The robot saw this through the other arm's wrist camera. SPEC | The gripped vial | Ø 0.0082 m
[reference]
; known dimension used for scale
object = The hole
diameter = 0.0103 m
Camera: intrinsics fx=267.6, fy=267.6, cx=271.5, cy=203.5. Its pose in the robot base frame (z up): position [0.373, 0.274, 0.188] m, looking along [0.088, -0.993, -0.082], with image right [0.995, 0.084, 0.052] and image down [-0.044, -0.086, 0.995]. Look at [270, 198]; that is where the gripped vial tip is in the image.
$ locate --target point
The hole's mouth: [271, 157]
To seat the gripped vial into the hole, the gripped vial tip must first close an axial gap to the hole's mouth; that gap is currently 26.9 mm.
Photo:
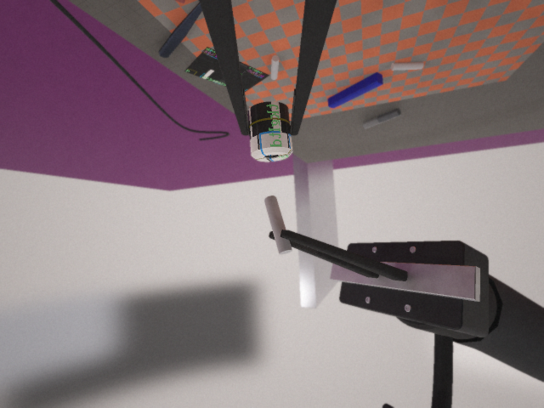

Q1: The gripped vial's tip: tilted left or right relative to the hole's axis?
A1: left
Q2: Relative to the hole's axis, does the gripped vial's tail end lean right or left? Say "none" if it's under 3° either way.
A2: right
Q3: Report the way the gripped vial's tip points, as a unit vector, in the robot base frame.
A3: [-0.18, -0.34, -0.92]
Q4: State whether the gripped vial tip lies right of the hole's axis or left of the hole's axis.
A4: left
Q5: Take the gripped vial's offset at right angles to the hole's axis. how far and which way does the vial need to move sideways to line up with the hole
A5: 3.6 mm right
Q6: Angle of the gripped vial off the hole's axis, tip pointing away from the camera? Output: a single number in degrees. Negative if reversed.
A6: +18.1
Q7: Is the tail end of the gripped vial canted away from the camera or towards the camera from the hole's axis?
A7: towards
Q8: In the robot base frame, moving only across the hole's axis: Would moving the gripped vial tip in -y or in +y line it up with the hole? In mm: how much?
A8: Hard to tell from this view: somewhere between 6.0 mm -y and 4.0 mm +y. A closer look or another angle would help.
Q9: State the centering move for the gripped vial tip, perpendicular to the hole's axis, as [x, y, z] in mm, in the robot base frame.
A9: [3.5, 0.5, -0.1]
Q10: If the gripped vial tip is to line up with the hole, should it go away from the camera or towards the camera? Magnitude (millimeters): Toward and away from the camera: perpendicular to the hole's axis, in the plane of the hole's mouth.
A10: Can't tell exactly from this view: probably between 6.0 mm towards and 5.0 mm away. A closer look or another angle would help.
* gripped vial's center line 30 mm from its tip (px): [282, 242]
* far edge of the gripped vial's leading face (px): [270, 200]
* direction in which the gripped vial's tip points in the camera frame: [-0.26, -0.88, 0.40]
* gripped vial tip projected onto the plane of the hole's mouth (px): [266, 157]
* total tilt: 20.7°
